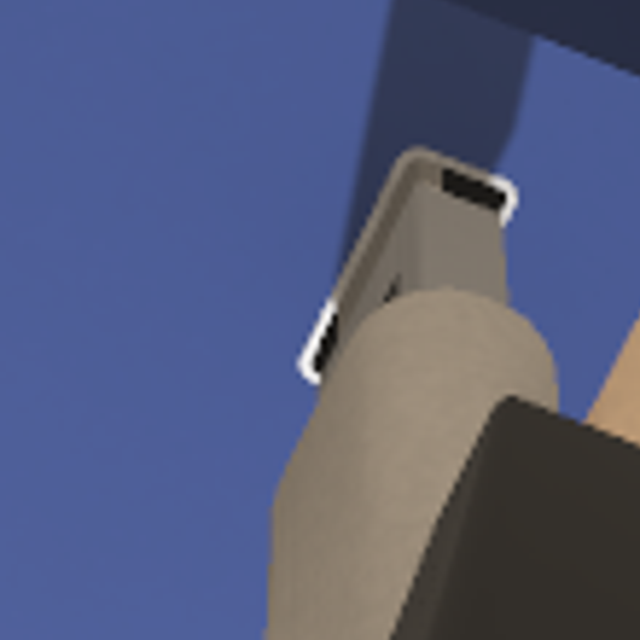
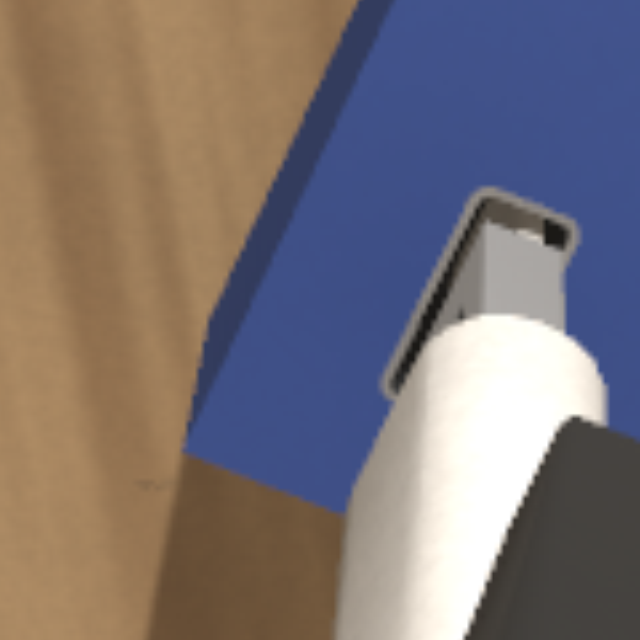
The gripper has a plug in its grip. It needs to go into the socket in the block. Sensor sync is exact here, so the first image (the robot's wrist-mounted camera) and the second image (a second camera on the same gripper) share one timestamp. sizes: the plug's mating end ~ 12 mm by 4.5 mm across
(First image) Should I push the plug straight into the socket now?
Yes. It's lined up and straight, so slide it straight in.
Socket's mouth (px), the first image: [407, 281]
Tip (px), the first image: [409, 299]
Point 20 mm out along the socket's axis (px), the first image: [415, 527]
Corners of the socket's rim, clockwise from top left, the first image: [411, 153], [511, 192], [403, 406], [306, 369]
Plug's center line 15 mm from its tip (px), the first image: [414, 482]
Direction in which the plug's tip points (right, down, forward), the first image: [-0.01, -0.29, 0.96]
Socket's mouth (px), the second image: [479, 309]
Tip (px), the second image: [478, 328]
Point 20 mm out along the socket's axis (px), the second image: [472, 529]
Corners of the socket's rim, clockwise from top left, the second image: [483, 191], [574, 228], [475, 425], [386, 389]
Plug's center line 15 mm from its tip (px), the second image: [473, 491]
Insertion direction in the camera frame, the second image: [0.02, -0.27, 0.96]
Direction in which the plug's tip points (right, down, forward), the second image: [0.01, -0.27, 0.96]
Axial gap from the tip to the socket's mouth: 2 mm
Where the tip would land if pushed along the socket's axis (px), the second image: [478, 311]
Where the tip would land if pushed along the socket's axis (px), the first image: [408, 279]
